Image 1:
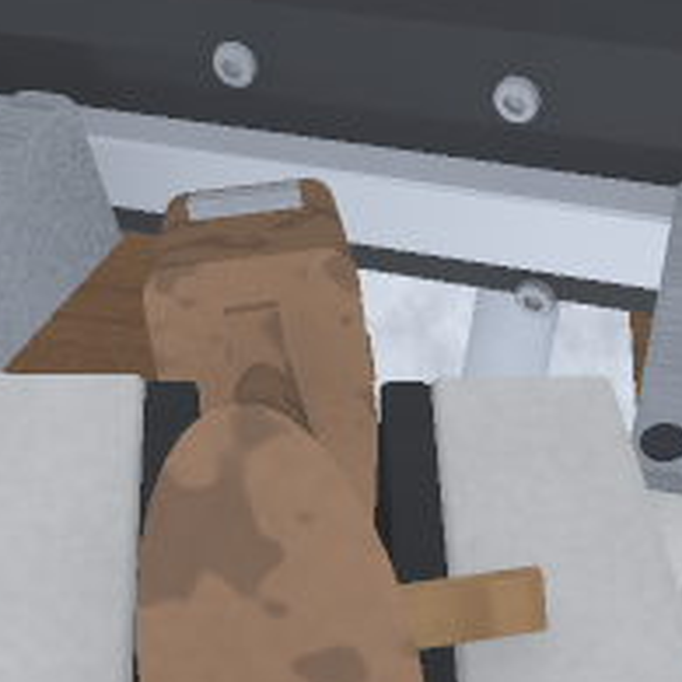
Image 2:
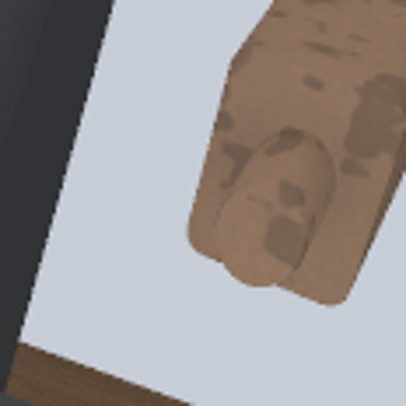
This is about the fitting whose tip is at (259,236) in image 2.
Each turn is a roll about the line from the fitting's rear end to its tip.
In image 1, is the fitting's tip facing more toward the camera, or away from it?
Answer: Away

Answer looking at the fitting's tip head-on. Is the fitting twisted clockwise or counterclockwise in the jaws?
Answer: Clockwise

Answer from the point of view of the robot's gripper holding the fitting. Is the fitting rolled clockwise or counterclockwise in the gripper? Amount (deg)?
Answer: Counterclockwise, 8°

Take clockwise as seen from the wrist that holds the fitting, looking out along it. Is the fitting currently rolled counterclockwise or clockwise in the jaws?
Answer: Counterclockwise
